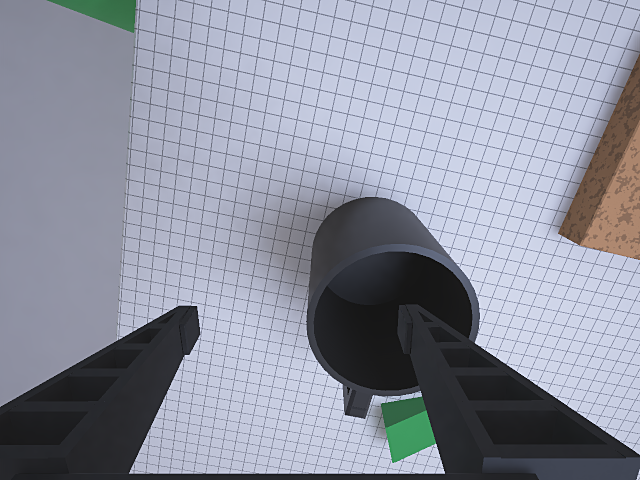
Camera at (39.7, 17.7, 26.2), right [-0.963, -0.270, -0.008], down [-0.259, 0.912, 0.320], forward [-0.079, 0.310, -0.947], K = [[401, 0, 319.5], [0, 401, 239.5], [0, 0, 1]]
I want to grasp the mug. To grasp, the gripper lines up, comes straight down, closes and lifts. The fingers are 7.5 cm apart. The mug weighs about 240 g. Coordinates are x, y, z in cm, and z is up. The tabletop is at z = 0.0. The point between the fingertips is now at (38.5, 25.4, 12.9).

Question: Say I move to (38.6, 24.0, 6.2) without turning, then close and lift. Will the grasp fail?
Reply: Yes.

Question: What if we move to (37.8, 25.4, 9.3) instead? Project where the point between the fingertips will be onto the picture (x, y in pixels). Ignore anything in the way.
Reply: (316, 284)

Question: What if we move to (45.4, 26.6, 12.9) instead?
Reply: (110, 301)

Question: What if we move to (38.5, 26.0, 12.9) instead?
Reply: (294, 333)

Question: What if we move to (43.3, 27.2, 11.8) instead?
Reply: (172, 315)

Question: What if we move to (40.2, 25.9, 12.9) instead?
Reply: (249, 321)

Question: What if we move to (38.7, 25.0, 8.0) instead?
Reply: (300, 262)

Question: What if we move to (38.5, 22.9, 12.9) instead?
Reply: (316, 260)

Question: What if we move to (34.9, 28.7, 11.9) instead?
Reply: (359, 393)
